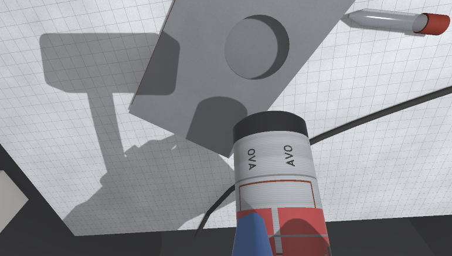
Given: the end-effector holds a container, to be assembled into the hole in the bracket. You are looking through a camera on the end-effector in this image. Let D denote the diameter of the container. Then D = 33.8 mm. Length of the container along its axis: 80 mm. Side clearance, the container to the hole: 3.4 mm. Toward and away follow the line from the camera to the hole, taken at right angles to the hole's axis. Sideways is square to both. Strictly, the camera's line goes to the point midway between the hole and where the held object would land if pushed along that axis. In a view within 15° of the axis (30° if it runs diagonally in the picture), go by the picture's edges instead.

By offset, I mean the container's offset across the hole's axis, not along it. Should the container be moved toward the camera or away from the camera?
toward the camera
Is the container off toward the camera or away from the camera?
away from the camera
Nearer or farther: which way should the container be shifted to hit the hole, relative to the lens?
Nearer
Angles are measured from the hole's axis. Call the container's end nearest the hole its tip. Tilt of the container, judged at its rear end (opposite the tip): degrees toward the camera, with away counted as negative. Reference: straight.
-30.2°
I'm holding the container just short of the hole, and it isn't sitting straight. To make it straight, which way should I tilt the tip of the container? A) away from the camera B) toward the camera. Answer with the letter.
A
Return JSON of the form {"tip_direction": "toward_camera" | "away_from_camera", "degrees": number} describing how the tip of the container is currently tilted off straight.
{"tip_direction": "toward_camera", "degrees": 30.2}
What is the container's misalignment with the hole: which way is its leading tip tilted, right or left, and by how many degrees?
Right, 9.2 degrees
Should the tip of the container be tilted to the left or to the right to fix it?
The tip should be tilted to the left.
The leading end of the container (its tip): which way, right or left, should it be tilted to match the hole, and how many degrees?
Left, 9.2°
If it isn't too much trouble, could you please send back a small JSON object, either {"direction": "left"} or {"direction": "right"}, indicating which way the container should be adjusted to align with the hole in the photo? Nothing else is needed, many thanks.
{"direction": "right"}
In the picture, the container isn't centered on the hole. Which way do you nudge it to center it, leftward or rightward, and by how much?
Rightward, 7 mm
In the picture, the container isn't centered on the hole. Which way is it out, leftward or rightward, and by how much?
Leftward, 7 mm
